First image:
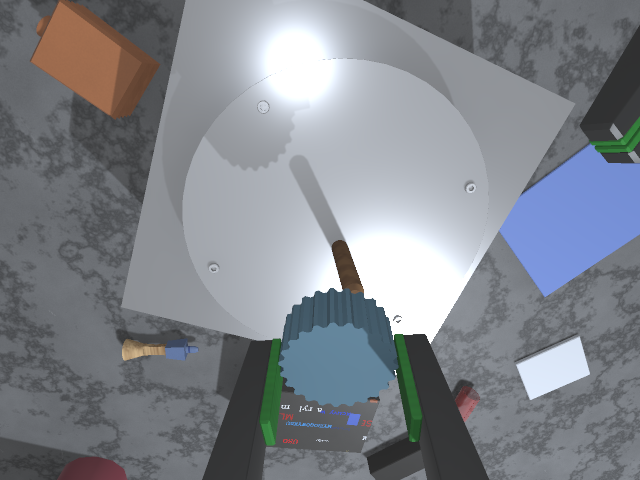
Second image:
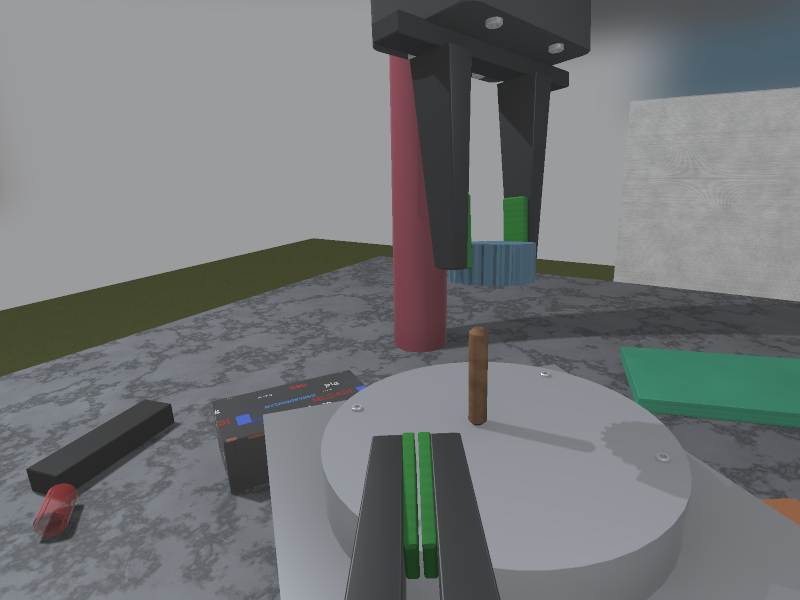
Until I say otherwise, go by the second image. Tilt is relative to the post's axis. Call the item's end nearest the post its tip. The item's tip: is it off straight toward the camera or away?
Toward, by 8.0°.

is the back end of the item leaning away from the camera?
yes

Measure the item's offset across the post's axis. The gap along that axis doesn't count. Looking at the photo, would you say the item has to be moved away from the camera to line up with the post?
No

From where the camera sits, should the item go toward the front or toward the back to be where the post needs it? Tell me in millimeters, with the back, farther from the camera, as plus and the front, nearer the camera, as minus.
-6.8 mm

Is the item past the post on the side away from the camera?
Yes

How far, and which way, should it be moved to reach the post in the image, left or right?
4.0 mm left

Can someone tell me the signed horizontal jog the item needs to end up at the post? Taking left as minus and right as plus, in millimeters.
-4.0 mm

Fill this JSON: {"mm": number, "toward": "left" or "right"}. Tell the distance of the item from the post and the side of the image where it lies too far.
{"mm": 4.0, "toward": "right"}
